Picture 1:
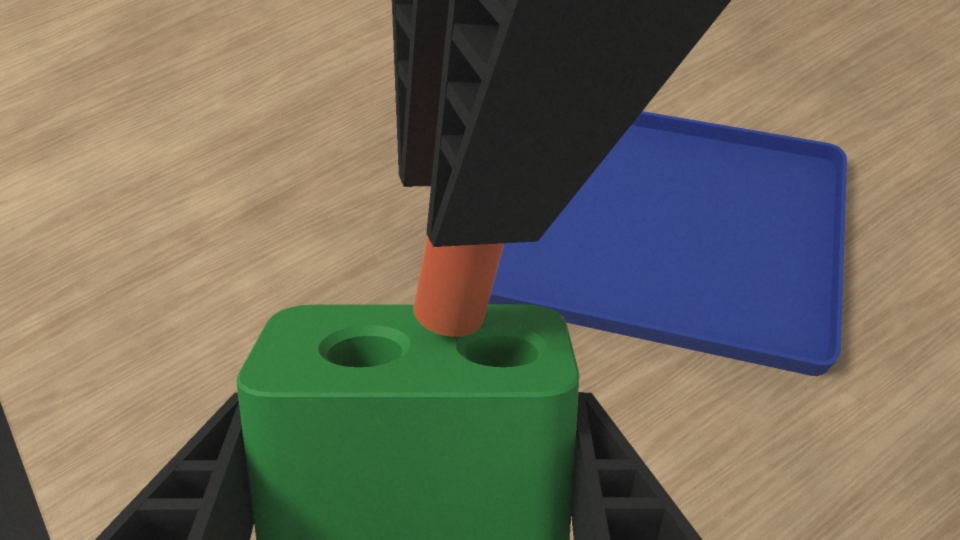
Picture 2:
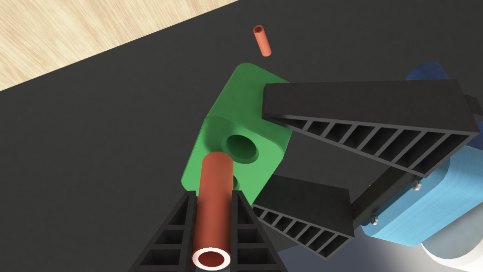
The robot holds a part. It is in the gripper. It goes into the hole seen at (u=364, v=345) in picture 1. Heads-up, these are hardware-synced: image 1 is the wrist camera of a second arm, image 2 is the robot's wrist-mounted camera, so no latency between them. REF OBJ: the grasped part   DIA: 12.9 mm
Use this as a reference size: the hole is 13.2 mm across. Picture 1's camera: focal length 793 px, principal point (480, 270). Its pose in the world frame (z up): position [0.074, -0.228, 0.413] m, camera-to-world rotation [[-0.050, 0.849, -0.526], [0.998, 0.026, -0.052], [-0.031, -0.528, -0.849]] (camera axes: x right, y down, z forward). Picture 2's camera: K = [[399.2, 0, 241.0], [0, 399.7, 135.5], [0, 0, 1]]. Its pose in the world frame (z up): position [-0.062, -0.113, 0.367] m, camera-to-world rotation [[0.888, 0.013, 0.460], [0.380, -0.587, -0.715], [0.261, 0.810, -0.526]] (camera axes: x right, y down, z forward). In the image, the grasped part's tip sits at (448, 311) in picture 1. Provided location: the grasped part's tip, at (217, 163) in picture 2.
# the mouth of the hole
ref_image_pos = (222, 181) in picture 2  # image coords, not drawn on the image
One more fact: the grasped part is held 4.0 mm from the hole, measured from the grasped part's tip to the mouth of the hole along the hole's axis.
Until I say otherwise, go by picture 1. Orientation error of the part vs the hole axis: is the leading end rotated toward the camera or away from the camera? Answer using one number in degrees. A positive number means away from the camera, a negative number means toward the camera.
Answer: +17

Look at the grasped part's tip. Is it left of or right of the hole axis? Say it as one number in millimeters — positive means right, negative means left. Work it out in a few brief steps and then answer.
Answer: Leading end at (448, 311), hole at (364, 345)
Gap along the axis ≈ 4.0 mm
Pushed straight in, it lands at (449, 331)
Its miss has a component of 84.8 px right
Scale that way ≈ 5.59 px/mm
Offset = 84.8 / 5.59 = 15.2 mm
Answer: +15.2

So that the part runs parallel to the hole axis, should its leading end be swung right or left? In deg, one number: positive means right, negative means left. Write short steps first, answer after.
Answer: Leading end at (448, 311)
10 mm back along its center line: (458, 269)
If it were straight, that would be at (448, 260)
The difference has a component of 9.5 px right
At about 5.7 px/mm, that's 9.5 / 5.7 = 1.7 mm
Its tail end leans asin(1.7 / 10) = 10° that way, so its leading end points left
Answer: +10

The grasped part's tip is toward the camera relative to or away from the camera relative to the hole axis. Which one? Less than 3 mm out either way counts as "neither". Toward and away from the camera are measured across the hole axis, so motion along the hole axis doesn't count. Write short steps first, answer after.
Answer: Picture 1: leading end at (448, 311), hole at (364, 345)
Picture 2: leading end at (217, 163), hole at (222, 181)
Let g be the gap along the axis, d the offset away from picture 1's camera, and s the offset to the right in picture 1
s ≈ 15.2 mm
In picture 1 it looks 5.0 mm out along the axis: 0.89 g + 0.45 d - 0.03 s = 5.0
In picture 2 it looks -5.0 mm across the axis (right is positive): -1.0 d - 0.06 s = -5.0
Solving: g = 4.1 mm, d = 4.1 mm
Answer: Away

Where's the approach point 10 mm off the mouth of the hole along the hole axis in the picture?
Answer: (361, 293)

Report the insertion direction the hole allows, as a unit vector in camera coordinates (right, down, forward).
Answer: [0.00, 0.93, 0.37]

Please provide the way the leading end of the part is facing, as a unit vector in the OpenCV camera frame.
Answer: [-0.20, 0.78, 0.60]

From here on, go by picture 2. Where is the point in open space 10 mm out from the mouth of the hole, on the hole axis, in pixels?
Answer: (214, 198)

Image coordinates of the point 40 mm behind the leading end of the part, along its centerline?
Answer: (212, 243)

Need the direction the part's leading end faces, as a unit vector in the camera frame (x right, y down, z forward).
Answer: [0.00, -0.61, 0.79]

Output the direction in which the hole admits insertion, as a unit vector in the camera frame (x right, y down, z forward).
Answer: [0.31, -0.65, 0.70]

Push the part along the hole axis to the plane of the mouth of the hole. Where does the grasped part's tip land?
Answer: (221, 157)
